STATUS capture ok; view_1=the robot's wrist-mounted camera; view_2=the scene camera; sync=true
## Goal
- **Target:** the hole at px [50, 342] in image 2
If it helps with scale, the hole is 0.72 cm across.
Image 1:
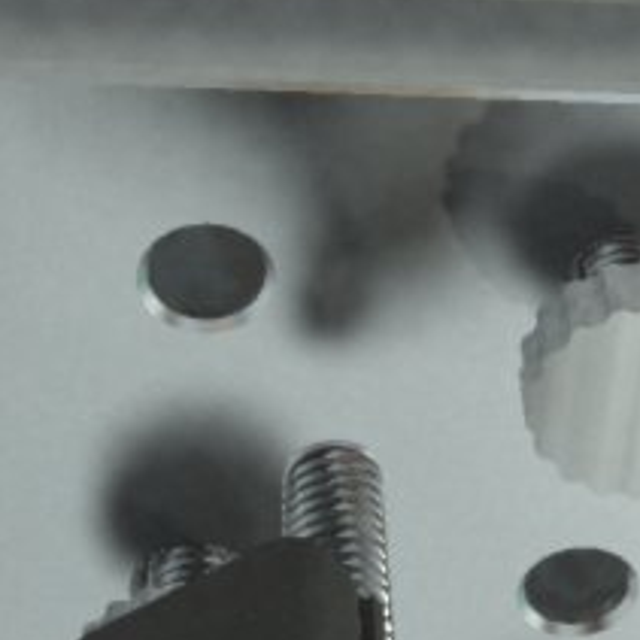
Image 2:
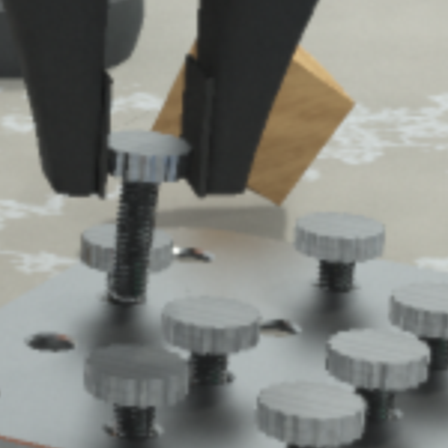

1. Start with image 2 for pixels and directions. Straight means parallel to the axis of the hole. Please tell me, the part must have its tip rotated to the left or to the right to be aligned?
To the right.
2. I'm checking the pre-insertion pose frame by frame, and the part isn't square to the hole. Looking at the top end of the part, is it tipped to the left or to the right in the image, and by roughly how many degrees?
To the right, about 3°
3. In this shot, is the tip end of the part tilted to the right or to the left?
It's tilted to the left.
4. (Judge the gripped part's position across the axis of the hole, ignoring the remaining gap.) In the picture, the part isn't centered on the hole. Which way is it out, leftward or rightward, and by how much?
Rightward, 11.1 mm
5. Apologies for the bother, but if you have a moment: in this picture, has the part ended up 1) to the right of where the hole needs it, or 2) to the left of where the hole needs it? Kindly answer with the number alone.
1
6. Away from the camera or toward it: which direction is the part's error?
Away from the camera.
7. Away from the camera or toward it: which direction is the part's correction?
Toward the camera.
